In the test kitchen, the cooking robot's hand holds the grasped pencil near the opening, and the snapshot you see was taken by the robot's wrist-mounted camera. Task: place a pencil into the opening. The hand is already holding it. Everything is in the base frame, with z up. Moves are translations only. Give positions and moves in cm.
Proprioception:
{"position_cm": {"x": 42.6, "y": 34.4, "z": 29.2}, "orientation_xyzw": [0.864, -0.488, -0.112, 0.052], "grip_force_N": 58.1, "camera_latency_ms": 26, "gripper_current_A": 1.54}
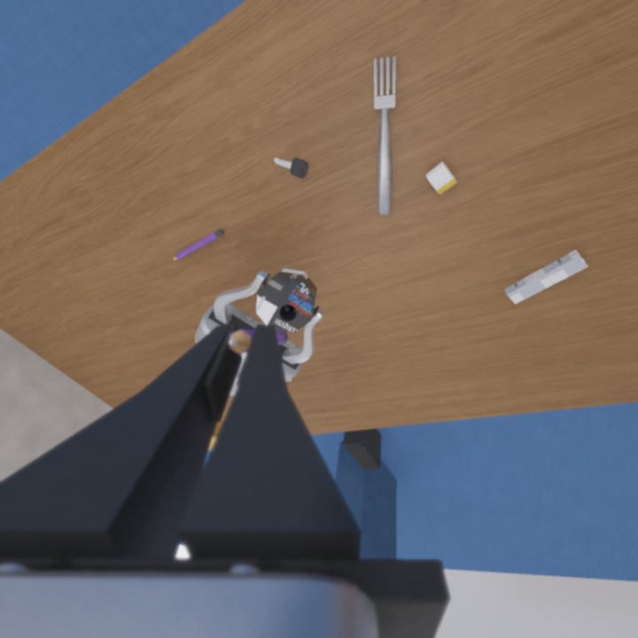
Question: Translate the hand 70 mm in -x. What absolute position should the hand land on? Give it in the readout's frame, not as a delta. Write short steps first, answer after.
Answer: Now at {"x": 42.6, "y": 34.4, "z": 29.2}
Move by {"x": -7.0, "y": 0.0, "z": 0.0}
x: 42.6 - 7.0 = 35.6
y: 34.4 + 0.0 = 34.4
z: 29.2 + 0.0 = 29.2
Answer: {"x": 35.6, "y": 34.4, "z": 29.2}
